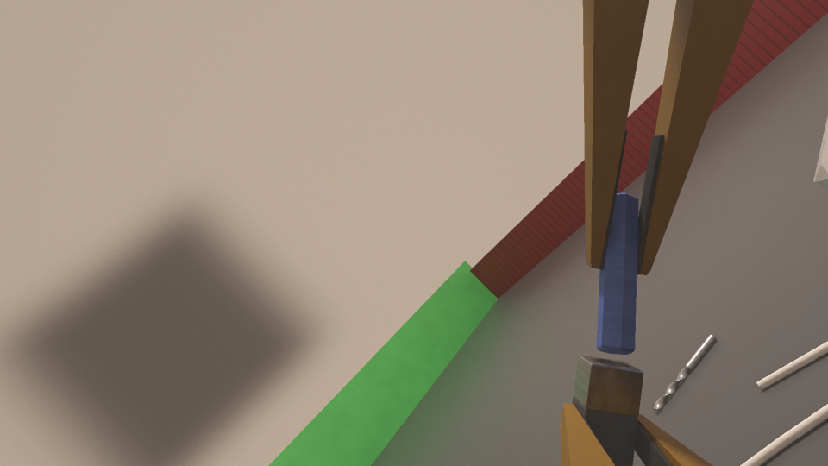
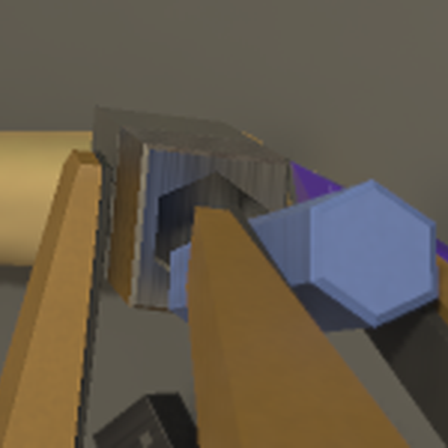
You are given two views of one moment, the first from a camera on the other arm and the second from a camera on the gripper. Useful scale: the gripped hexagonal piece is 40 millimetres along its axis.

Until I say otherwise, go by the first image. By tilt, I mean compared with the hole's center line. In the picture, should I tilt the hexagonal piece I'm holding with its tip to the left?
Yes

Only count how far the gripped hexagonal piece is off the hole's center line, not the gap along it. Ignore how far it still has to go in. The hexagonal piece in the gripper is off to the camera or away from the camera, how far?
To the camera, 3.5 mm.

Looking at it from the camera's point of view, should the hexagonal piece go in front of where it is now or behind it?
behind

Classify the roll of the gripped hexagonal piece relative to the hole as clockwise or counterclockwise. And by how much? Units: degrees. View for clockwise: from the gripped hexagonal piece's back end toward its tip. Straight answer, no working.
0°

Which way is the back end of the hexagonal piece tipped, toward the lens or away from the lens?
Away from the lens

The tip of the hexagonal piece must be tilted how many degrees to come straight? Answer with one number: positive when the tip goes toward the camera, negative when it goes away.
-15°
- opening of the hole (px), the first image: (609, 362)
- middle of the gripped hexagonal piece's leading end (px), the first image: (615, 351)
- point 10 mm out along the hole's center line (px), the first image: (614, 322)
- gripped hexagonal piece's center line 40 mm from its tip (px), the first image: (620, 199)
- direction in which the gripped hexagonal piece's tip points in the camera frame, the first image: [-0.14, 0.94, -0.31]
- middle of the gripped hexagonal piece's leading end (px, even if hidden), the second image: (216, 287)
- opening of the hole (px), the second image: (211, 235)
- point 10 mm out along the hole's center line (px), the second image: (241, 260)
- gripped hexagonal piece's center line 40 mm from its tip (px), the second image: (374, 252)
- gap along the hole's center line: 3.2 mm
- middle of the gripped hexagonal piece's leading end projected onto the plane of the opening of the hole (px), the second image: (207, 278)
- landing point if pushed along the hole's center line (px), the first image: (613, 365)

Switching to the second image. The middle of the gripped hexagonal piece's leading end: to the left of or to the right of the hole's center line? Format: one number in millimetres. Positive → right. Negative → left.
-0.4

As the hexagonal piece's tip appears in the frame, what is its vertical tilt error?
Tip tilted down

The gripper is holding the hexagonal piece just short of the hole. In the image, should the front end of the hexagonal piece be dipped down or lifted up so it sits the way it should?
up
